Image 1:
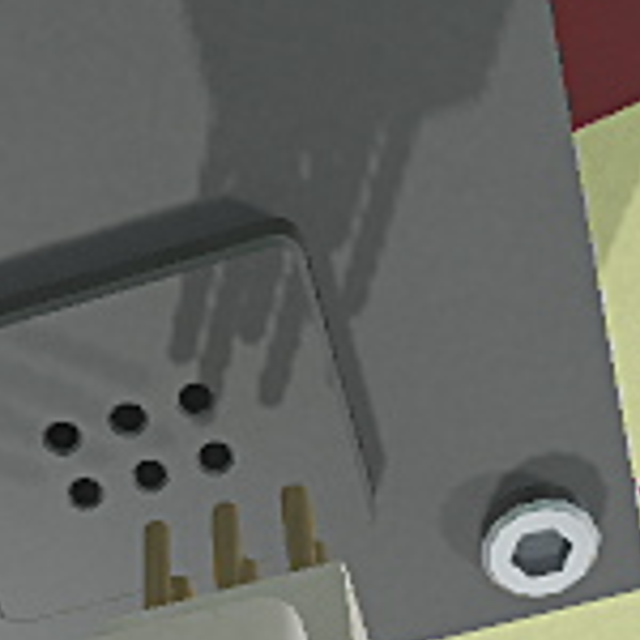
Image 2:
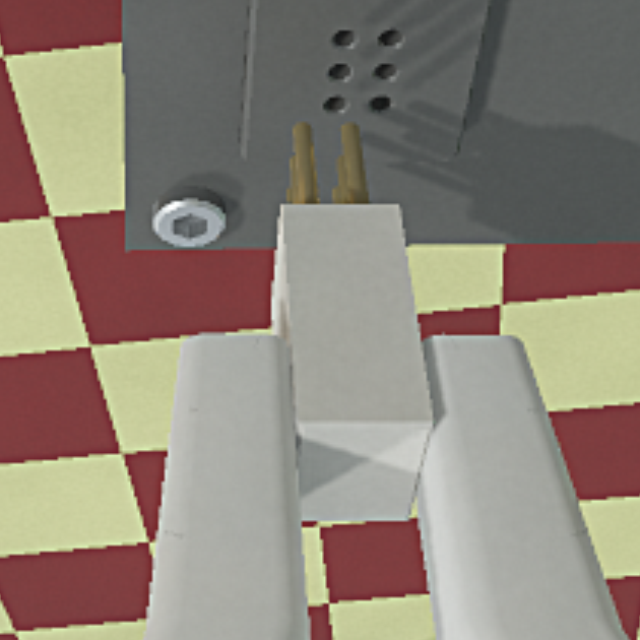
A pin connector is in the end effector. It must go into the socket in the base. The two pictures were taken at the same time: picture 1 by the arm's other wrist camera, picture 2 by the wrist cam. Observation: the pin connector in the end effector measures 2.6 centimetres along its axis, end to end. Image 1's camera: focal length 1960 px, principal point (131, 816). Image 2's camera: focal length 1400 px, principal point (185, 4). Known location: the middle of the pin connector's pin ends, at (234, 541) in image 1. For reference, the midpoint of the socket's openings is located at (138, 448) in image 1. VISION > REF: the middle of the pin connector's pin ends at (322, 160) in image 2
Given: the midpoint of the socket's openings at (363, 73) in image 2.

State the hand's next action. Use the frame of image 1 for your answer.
Shift the pin connector 5 mm left and 2 mm closer to the camera. Then slide it straight in.
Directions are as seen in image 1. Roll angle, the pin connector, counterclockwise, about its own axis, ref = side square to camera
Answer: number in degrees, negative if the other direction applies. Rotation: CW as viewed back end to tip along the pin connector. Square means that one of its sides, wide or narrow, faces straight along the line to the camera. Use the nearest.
13
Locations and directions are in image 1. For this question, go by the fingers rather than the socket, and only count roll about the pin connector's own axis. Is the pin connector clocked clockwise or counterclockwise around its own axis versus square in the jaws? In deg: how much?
0°
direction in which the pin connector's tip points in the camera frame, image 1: [0.00, -0.69, 0.72]
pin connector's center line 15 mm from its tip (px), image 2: (340, 328)
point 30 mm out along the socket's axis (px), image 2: (427, 425)
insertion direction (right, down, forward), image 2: [-0.03, -0.67, 0.74]
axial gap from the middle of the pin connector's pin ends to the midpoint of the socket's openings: 5 mm
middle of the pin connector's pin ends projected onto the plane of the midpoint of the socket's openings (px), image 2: (314, 109)
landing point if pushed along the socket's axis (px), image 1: (231, 482)
